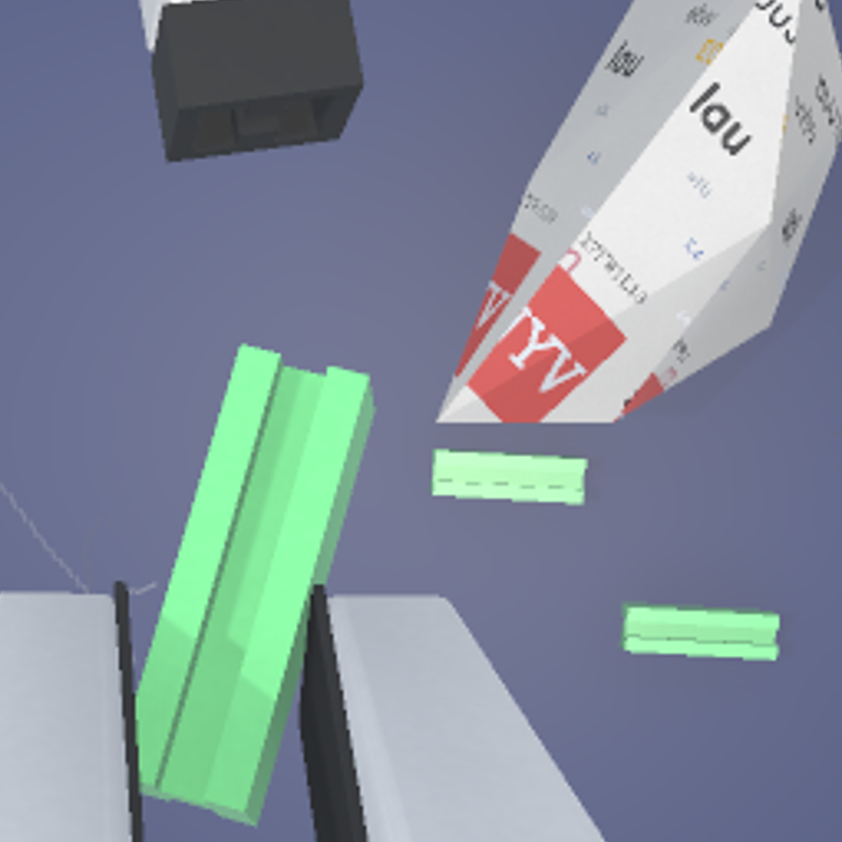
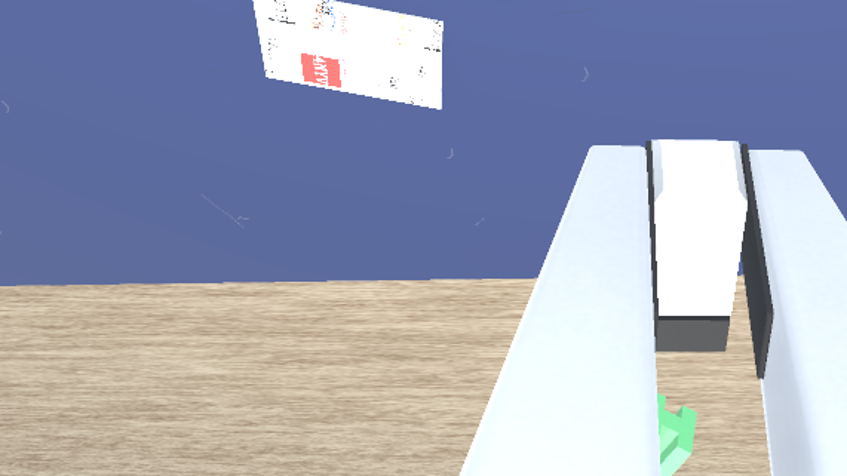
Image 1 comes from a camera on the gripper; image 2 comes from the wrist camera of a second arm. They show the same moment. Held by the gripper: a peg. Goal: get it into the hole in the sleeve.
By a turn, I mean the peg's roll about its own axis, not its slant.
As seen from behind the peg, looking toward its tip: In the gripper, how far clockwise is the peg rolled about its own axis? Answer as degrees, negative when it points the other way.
-11.5

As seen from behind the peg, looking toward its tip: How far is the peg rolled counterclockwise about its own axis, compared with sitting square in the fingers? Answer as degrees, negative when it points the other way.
11.5
